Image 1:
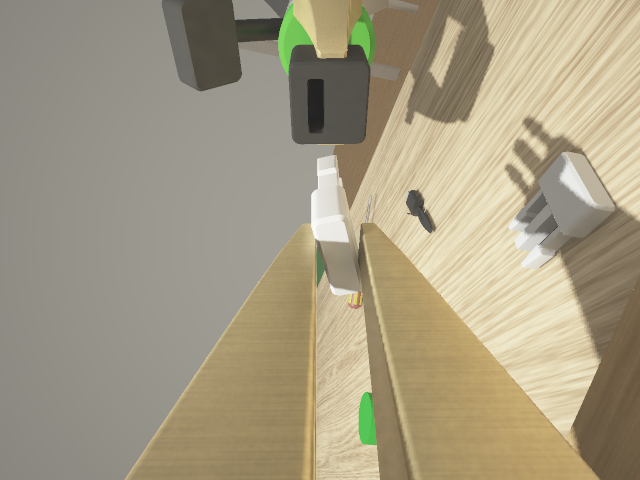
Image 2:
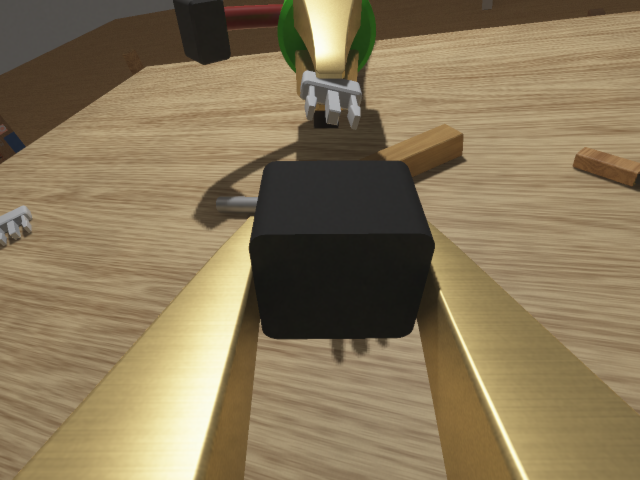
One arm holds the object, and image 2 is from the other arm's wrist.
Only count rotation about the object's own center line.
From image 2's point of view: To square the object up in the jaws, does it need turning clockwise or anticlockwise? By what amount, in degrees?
Anticlockwise, 13 degrees
